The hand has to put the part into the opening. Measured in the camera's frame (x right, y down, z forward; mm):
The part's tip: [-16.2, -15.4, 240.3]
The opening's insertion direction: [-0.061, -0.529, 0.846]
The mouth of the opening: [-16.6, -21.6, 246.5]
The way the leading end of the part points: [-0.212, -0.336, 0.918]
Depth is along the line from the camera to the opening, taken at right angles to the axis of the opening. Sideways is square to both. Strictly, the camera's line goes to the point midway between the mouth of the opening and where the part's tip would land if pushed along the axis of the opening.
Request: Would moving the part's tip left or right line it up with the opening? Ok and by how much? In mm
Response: 0.0 mm

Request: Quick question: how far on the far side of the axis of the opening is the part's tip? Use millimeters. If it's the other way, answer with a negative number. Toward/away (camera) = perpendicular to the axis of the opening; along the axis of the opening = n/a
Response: +2.0

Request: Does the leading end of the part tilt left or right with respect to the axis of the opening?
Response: left

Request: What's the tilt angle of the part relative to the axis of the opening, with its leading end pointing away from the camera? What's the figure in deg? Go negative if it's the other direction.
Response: +12
